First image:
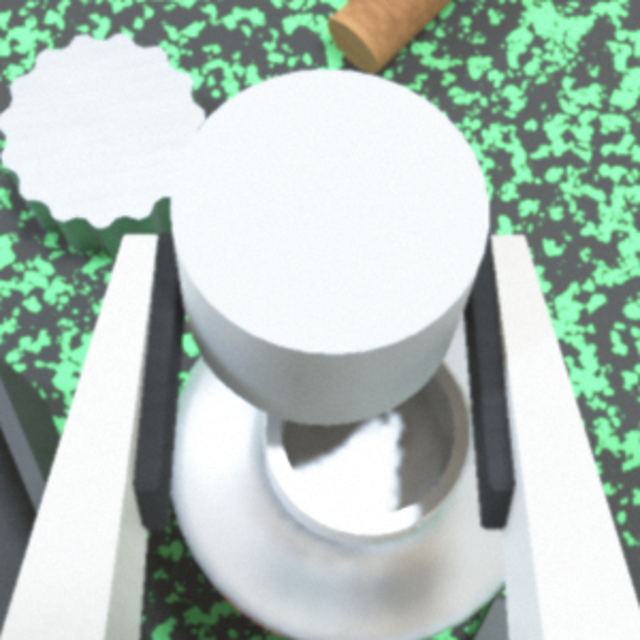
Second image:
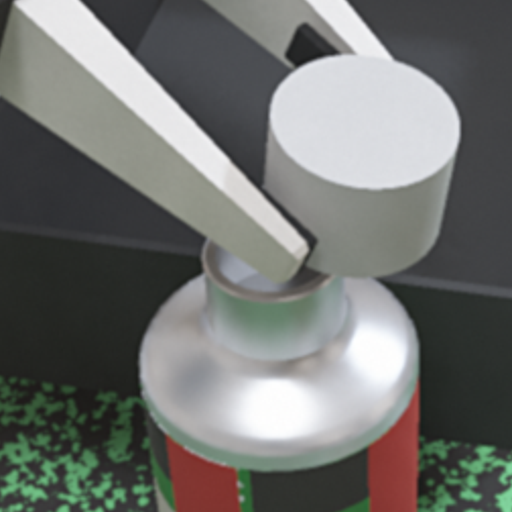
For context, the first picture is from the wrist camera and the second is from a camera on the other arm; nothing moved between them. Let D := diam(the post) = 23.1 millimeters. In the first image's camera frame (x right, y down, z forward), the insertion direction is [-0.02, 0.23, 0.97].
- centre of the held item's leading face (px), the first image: (322,295)
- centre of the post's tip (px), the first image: (368,429)
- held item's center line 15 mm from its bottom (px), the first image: (328,229)
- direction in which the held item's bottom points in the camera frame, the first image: [-0.04, 0.39, 0.92]
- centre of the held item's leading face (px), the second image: (351,211)
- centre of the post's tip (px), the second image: (273,251)
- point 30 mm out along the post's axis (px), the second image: (264,101)
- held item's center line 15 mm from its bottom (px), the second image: (362,142)
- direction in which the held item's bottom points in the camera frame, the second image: [-0.13, 0.67, 0.73]
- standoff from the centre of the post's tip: 11 mm
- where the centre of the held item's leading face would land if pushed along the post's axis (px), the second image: (352,264)
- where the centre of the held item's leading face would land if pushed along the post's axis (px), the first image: (320,320)
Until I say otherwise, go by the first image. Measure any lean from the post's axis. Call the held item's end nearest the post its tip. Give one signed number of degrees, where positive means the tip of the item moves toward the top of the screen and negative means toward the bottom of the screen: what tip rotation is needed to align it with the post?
9
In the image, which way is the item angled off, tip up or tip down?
Tip down
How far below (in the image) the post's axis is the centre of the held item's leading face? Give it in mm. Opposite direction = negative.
-12
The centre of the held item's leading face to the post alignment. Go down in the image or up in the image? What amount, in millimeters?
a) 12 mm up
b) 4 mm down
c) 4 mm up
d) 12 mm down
d
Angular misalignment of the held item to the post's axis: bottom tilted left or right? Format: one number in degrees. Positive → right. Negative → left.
-1
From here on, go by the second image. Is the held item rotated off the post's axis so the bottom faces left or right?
left
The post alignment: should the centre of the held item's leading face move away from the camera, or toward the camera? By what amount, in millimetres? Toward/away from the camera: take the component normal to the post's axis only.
away, 4 mm
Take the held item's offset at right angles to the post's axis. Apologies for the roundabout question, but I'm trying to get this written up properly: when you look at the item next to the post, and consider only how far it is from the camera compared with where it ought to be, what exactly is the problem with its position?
It's too close to the camera
